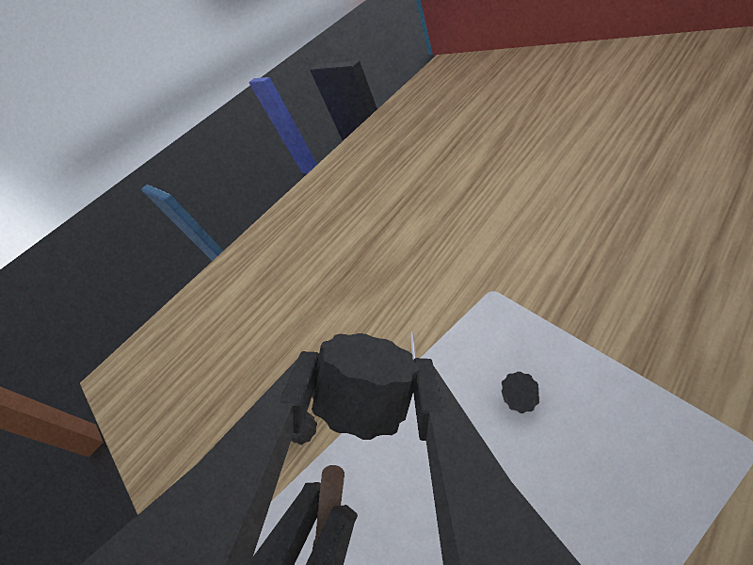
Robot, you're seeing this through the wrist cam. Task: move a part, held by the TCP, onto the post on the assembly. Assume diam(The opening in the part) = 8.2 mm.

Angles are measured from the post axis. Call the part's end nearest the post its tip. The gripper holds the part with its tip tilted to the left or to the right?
The tip is tilted to the left.
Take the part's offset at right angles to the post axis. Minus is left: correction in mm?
-6 mm
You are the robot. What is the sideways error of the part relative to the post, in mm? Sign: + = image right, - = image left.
+6 mm
